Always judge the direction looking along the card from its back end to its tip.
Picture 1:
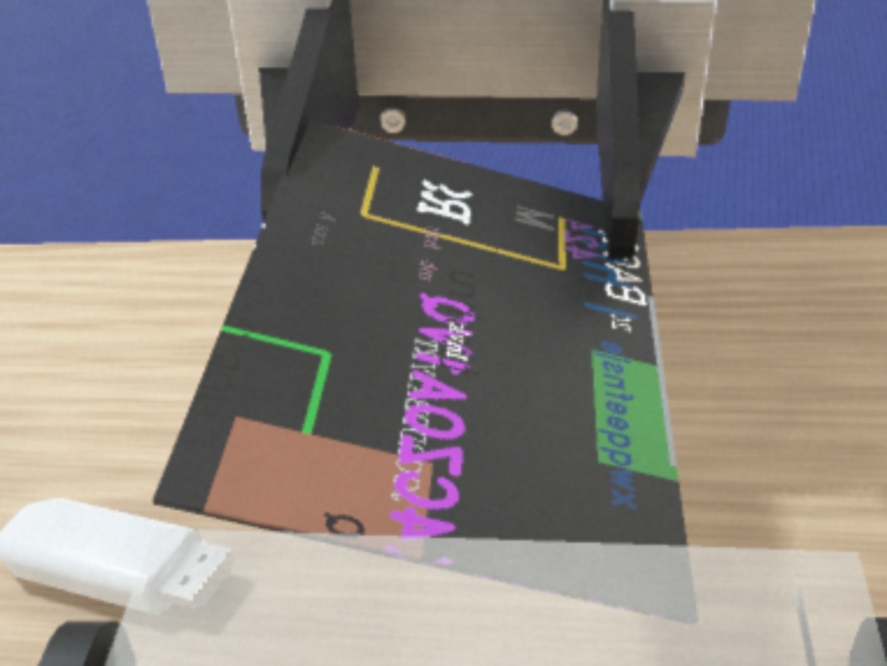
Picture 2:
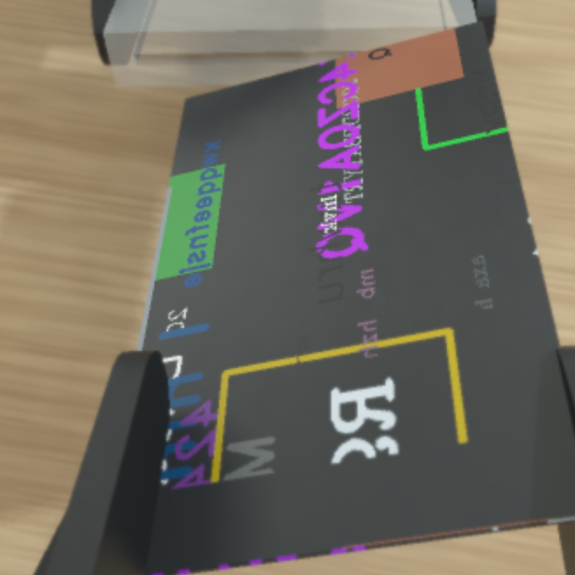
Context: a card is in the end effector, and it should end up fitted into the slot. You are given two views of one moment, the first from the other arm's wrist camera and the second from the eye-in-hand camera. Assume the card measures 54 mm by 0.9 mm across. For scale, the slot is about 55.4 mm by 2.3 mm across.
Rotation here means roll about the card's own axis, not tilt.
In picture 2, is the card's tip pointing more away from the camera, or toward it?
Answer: away
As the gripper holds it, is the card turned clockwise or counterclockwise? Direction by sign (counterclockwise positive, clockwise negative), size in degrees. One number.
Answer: 15.8
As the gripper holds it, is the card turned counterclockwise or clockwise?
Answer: counterclockwise
